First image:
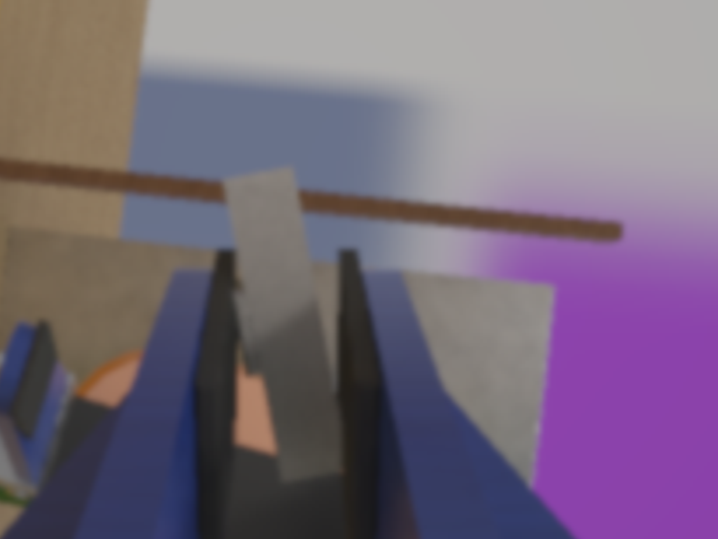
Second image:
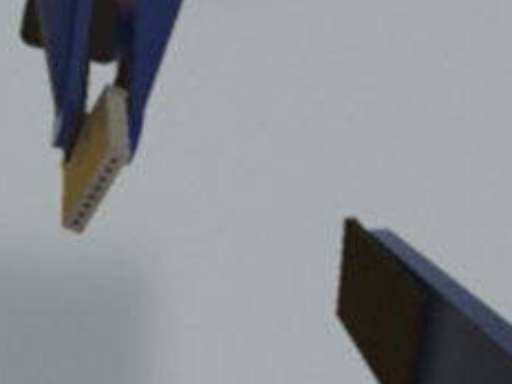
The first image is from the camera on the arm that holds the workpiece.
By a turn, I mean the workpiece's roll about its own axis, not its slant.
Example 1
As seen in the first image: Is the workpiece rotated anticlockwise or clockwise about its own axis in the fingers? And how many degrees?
anticlockwise, 11 deg
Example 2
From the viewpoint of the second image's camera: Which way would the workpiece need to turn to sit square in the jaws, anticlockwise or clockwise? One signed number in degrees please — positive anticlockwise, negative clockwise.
11
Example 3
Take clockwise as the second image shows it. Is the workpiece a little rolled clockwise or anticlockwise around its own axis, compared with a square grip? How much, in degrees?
clockwise, 11 deg
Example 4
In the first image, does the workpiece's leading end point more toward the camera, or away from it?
away
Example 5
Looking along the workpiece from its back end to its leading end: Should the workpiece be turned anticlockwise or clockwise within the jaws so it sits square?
clockwise
